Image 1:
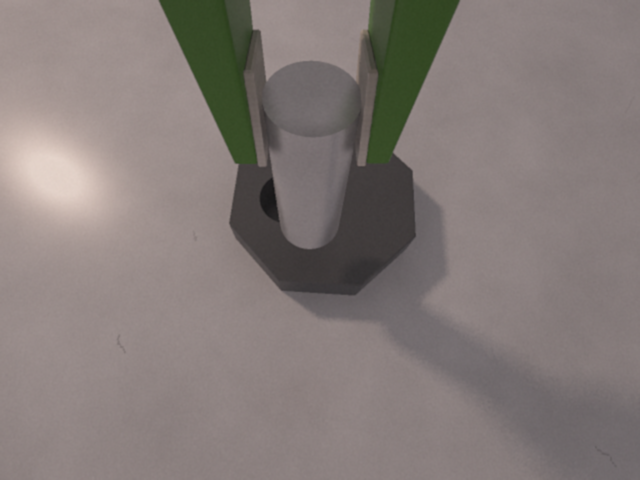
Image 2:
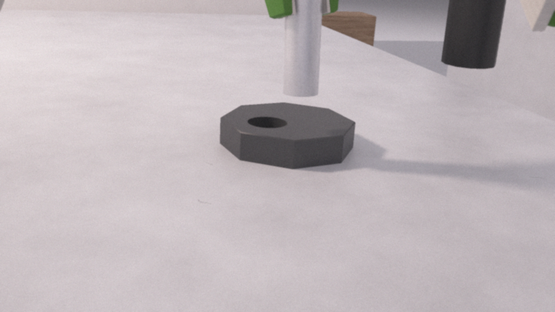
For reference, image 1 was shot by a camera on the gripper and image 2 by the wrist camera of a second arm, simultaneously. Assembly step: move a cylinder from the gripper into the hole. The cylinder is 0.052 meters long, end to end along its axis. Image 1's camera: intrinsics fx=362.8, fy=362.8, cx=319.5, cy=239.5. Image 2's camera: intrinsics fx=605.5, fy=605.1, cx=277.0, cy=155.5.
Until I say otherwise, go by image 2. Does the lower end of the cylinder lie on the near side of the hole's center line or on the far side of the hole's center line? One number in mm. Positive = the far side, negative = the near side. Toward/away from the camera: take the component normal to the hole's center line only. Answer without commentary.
-12.3
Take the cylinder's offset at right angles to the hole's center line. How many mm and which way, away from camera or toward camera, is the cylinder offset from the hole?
12.3 mm toward the camera.
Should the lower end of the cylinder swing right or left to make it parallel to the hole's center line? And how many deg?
left, 2°
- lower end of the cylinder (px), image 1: [309, 221]
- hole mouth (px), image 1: [288, 197]
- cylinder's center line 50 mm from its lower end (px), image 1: [312, 103]
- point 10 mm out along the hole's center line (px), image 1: [287, 184]
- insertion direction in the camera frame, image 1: [-0.05, 0.36, 0.93]
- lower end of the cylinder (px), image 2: [300, 93]
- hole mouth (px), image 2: [267, 122]
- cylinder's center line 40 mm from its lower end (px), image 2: [303, 13]
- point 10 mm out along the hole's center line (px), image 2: [268, 104]
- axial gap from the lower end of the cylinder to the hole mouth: 20.3 mm
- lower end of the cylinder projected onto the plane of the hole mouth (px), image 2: [297, 130]
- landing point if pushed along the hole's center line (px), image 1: [308, 244]
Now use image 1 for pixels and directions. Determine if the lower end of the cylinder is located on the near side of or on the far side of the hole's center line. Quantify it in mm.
near side, 19.3 mm
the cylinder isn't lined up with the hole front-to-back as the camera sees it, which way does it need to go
back, away from the camera
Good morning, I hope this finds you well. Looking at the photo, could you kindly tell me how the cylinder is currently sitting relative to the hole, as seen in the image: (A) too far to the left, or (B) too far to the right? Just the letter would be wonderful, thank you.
B
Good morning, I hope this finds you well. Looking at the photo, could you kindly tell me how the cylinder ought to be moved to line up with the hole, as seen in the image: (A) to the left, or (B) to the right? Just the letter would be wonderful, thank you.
A
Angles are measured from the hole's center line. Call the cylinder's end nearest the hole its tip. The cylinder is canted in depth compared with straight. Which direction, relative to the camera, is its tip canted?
Toward the camera
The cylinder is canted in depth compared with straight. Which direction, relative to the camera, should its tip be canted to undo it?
Away from the camera
